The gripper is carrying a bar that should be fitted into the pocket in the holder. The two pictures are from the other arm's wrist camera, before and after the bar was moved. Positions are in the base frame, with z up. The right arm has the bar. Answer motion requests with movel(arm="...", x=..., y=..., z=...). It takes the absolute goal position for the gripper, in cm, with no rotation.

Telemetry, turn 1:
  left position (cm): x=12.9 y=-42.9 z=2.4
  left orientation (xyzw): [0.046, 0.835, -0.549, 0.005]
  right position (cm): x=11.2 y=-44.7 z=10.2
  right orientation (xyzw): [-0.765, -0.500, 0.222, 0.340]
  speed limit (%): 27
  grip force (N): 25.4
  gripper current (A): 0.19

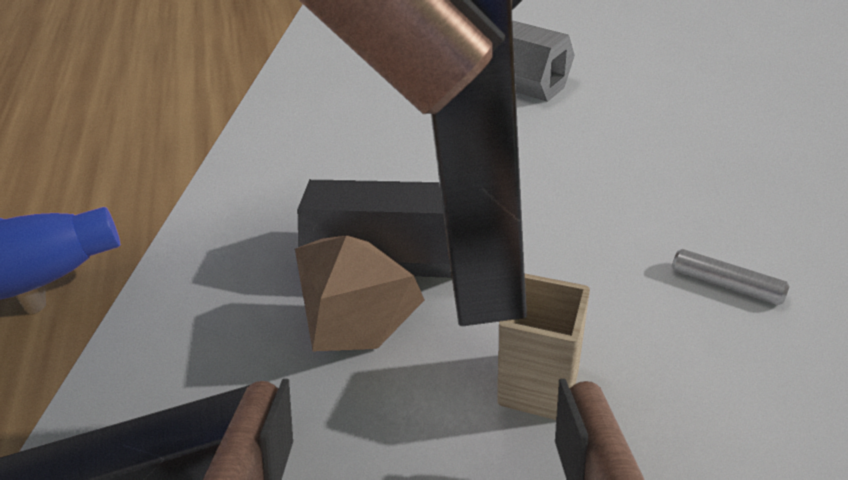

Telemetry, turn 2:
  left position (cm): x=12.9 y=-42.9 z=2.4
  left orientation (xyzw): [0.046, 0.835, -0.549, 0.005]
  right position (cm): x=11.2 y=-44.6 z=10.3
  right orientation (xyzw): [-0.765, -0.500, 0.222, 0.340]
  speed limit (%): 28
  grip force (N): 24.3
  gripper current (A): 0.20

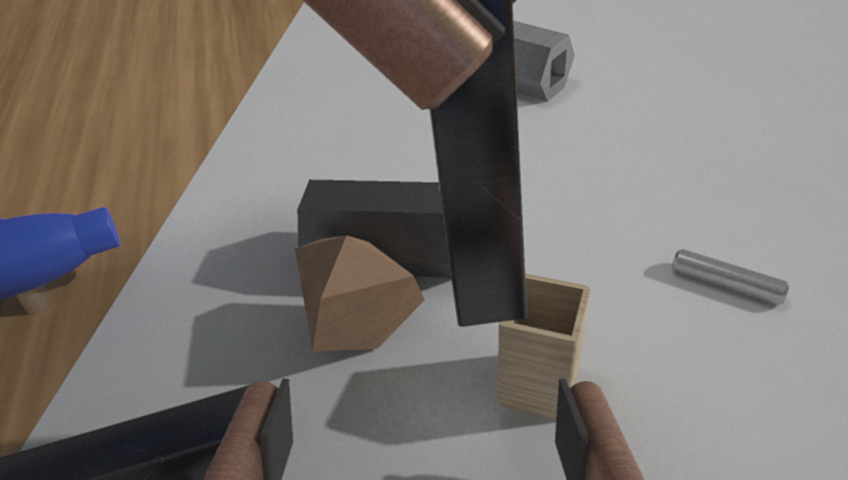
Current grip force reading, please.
24.3 N
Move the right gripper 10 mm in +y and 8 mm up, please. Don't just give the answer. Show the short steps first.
Now at x=11.2 y=-44.6 z=10.3
Move by x=0.0 y=1.0 z=0.8
x: 11.2 + 0.0 = 11.2
y: -44.6 + 1.0 = -43.6
z: 10.3 + 0.8 = 11.1
Answer: movel(arm="right", x=11.2, y=-43.6, z=11.1)
